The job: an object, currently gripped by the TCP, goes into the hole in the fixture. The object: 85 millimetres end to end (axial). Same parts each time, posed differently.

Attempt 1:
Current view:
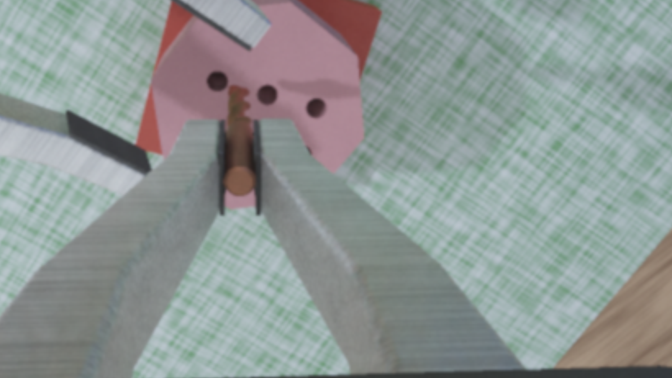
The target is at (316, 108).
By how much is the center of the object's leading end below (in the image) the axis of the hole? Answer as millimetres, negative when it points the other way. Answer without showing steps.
-9.3
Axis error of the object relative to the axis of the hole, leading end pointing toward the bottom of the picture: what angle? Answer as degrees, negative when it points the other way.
0

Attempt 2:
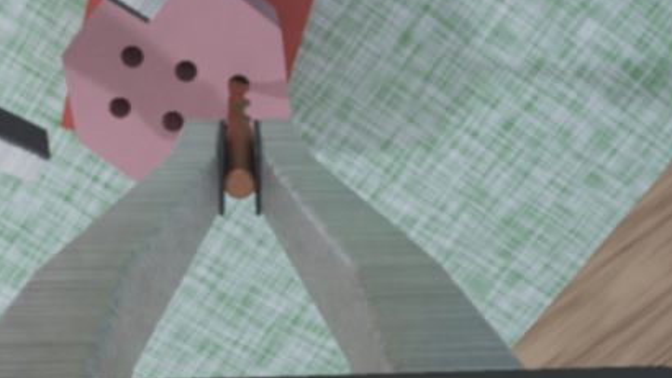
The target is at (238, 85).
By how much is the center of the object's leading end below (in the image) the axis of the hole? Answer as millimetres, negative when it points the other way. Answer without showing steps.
-0.1
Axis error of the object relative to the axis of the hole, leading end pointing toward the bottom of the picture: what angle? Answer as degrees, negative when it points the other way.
0
